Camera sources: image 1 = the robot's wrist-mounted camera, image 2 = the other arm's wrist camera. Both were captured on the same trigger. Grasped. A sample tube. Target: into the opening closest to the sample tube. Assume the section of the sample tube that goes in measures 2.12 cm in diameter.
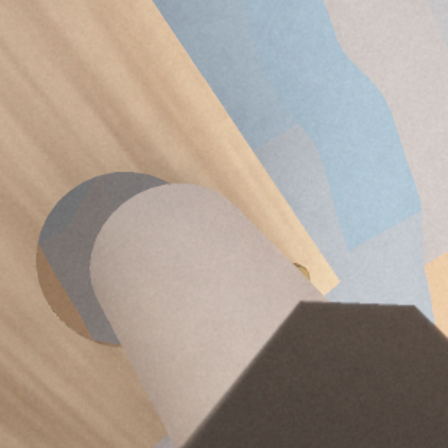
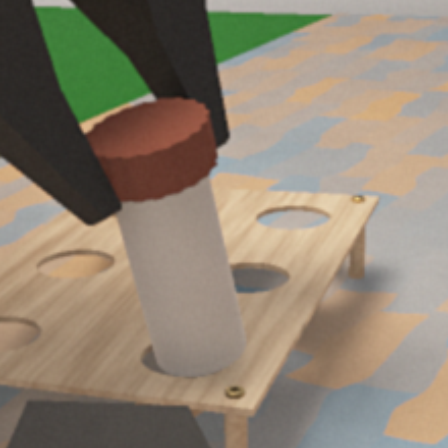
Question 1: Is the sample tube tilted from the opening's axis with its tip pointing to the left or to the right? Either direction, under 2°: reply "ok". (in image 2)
right
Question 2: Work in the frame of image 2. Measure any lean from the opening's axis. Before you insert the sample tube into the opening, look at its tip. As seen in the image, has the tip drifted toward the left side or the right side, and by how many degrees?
The right side, 10 degrees
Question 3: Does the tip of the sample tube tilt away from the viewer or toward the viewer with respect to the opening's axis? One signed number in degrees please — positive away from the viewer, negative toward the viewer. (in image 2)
10
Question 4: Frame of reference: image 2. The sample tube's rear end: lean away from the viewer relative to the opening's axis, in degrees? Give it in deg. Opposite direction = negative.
-10
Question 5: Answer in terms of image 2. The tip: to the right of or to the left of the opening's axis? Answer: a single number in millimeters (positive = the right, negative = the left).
3.1
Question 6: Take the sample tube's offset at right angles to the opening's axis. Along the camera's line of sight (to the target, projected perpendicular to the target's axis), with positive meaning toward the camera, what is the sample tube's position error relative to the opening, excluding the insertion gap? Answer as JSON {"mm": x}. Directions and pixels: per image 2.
{"mm": 3.7}
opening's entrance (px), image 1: (130, 263)
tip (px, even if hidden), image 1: (172, 261)
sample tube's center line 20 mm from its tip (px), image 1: (230, 340)
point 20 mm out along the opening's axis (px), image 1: (174, 302)
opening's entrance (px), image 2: (188, 355)
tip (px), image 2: (201, 352)
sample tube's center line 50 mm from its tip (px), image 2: (153, 159)
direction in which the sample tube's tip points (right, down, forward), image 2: [0.26, 0.80, 0.54]
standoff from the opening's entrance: 2.4 mm
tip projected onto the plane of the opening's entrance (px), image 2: (202, 361)
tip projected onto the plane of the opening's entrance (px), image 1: (167, 257)
